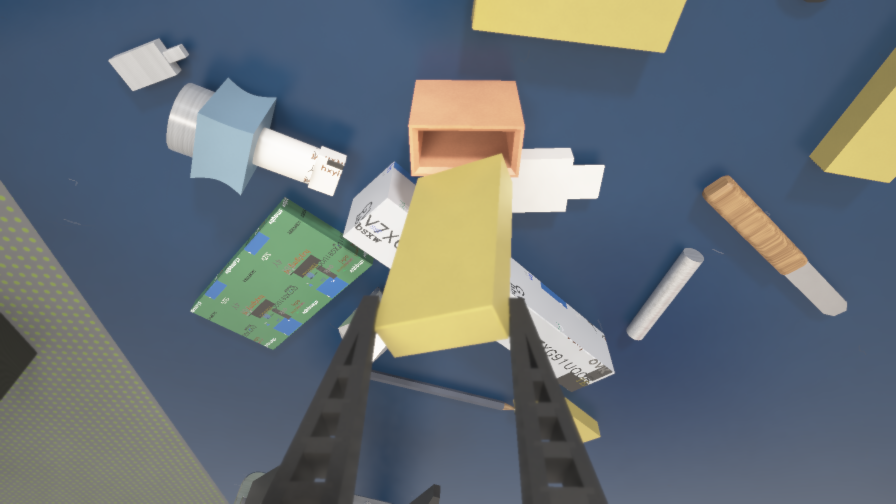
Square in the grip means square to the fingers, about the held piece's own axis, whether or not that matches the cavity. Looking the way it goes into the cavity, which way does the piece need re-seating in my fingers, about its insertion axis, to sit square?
Clockwise
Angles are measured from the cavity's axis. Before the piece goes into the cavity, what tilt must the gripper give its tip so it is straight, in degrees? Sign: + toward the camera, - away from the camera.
+2°
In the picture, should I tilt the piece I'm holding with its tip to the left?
Yes
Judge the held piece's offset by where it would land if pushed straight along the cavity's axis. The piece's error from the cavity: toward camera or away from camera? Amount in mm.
Away from camera, 6.5 mm.
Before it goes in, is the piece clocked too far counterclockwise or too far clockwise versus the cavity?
counterclockwise
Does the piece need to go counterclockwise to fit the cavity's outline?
No
